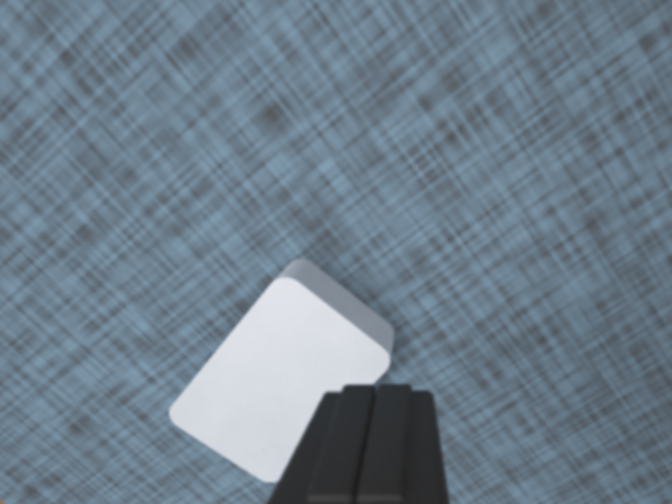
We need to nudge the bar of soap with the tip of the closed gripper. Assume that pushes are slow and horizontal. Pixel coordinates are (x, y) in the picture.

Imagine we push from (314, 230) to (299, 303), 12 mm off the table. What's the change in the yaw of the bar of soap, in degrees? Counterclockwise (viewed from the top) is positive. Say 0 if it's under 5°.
0
